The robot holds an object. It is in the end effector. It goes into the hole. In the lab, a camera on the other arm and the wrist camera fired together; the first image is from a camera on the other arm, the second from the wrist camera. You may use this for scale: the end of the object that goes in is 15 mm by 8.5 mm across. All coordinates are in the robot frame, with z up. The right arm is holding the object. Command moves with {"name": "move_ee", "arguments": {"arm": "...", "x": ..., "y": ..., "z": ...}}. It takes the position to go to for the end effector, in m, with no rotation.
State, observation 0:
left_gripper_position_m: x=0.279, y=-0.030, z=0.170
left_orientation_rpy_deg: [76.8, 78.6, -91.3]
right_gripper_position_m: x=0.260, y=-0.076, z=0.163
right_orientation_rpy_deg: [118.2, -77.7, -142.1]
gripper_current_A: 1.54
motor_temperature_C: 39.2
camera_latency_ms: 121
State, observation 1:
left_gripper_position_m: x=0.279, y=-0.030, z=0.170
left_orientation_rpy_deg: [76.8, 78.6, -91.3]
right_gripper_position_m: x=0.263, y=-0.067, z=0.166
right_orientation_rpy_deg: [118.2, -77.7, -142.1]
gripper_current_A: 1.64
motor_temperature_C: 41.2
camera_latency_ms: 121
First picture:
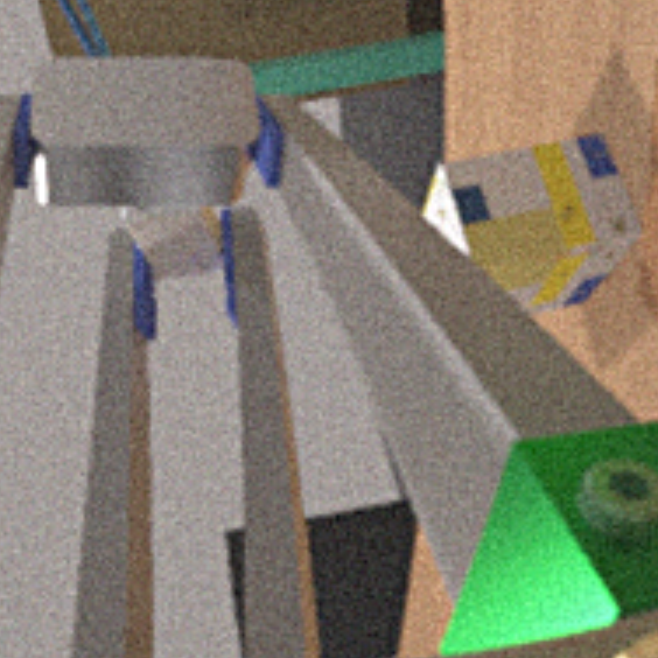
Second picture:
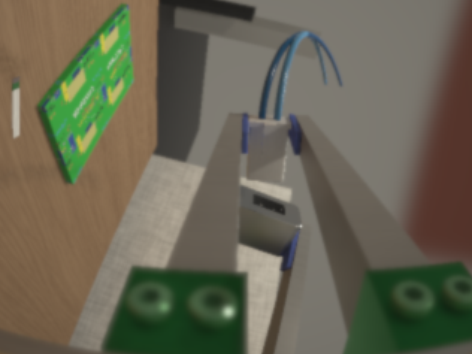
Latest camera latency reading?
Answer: 121 ms

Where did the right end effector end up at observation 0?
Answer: x=0.260, y=-0.076, z=0.163
